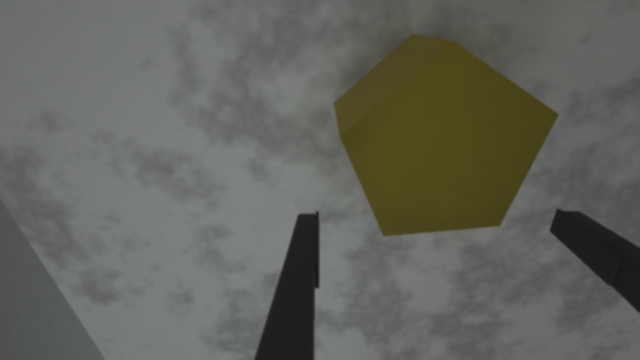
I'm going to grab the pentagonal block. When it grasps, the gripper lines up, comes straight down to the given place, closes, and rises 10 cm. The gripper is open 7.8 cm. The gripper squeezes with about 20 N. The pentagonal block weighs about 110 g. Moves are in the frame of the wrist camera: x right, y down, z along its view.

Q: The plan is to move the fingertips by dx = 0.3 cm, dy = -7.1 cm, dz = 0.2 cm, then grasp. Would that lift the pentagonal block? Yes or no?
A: No
